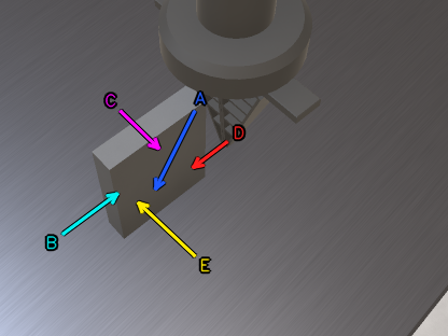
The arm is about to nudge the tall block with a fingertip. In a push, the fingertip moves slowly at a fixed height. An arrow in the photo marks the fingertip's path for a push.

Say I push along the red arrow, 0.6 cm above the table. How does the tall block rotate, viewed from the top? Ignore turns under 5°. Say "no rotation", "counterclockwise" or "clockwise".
no rotation
